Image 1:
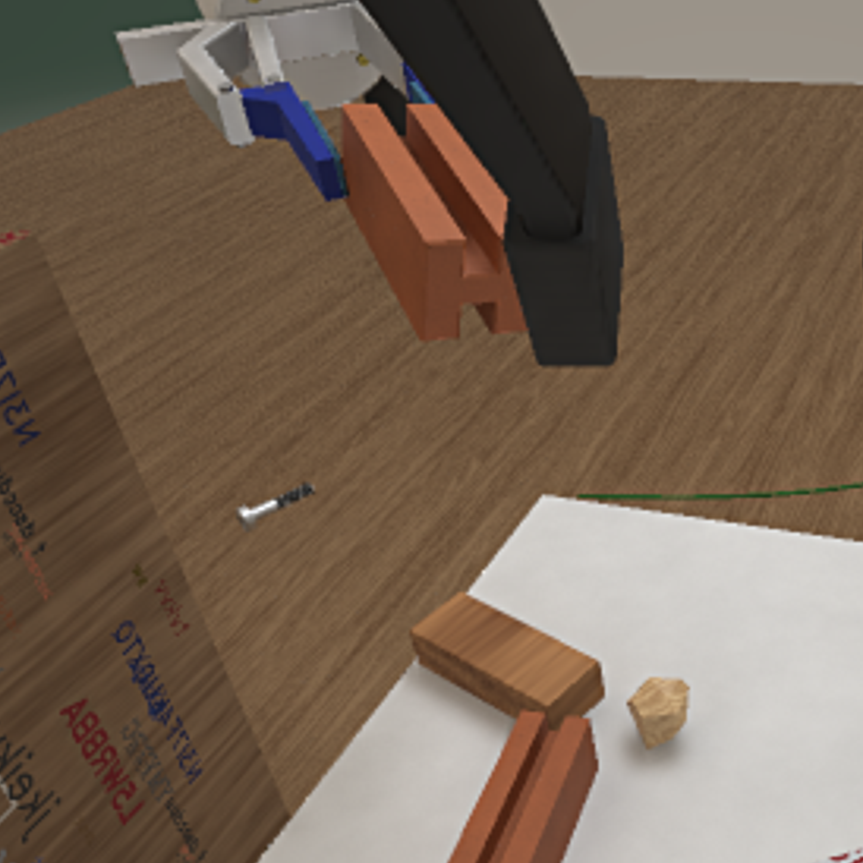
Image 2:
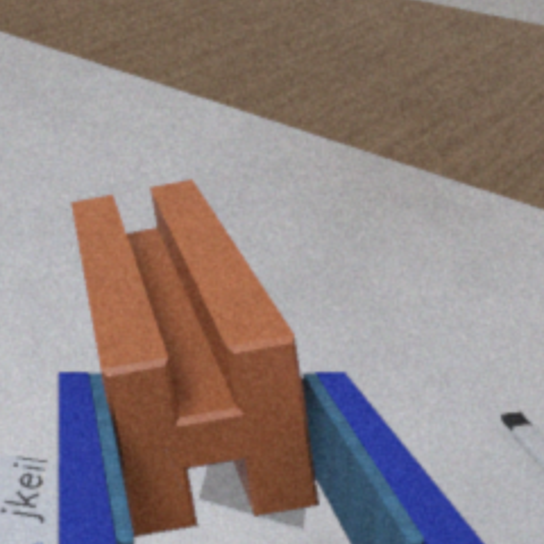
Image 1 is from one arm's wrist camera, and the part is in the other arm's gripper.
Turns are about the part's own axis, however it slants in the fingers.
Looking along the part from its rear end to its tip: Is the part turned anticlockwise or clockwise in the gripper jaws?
anticlockwise
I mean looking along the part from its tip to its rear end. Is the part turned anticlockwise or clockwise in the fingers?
clockwise
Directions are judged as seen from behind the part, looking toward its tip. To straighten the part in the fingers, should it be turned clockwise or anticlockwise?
clockwise
